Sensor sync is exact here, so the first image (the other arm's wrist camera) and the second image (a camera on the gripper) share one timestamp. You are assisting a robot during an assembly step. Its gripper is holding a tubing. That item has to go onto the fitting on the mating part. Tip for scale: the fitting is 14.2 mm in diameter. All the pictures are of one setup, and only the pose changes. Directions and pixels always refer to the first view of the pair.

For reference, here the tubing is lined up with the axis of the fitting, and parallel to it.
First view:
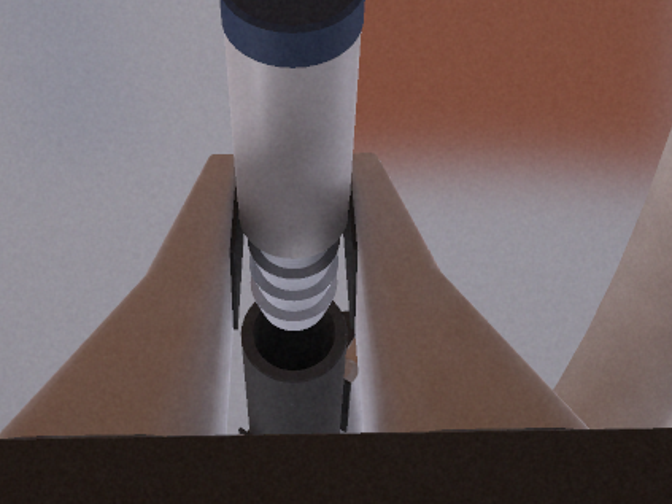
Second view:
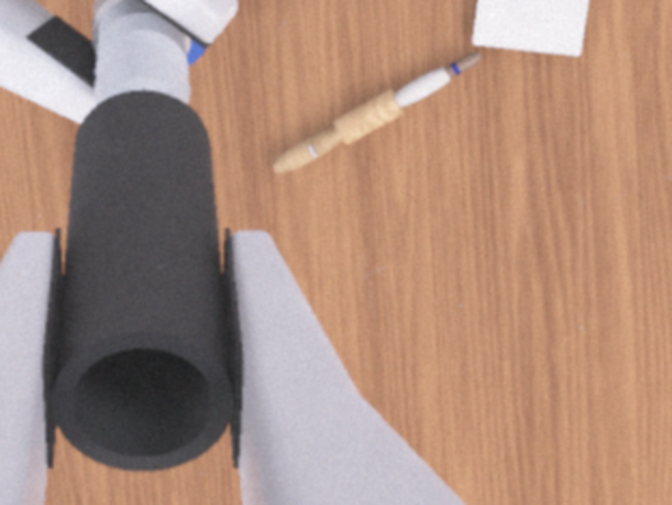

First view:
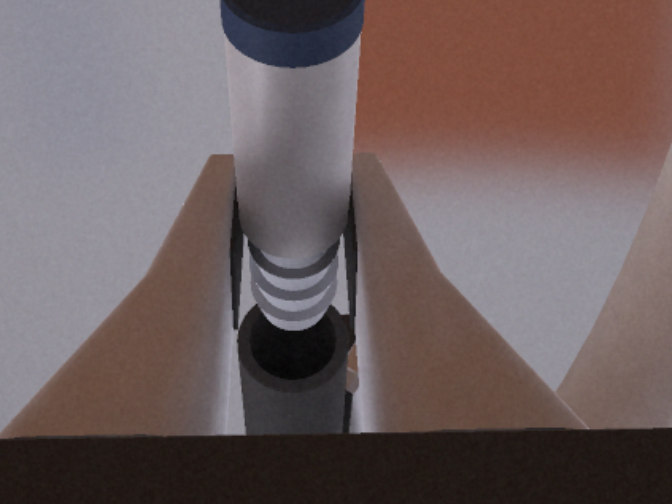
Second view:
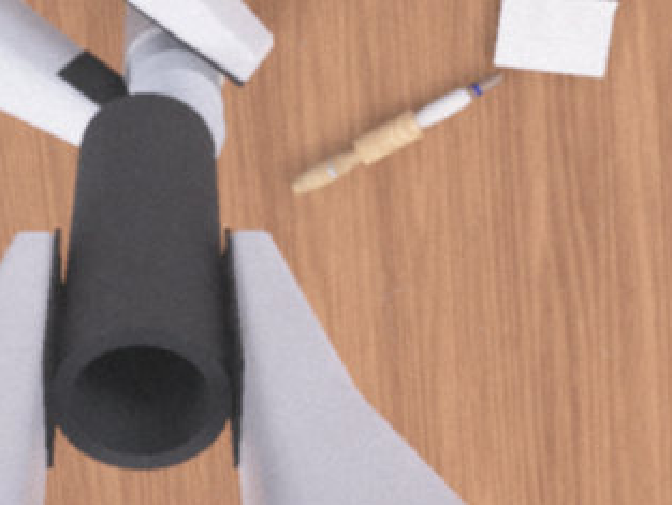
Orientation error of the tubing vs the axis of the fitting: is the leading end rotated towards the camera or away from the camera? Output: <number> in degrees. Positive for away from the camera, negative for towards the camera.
+1

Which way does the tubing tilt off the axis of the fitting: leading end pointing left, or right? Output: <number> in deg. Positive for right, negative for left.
0

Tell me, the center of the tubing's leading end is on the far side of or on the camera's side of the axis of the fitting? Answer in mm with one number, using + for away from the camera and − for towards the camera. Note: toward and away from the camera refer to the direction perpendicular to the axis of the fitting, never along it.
-5

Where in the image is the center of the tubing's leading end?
[293, 339]

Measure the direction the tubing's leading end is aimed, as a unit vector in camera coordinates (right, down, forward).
[0.02, -0.68, -0.73]
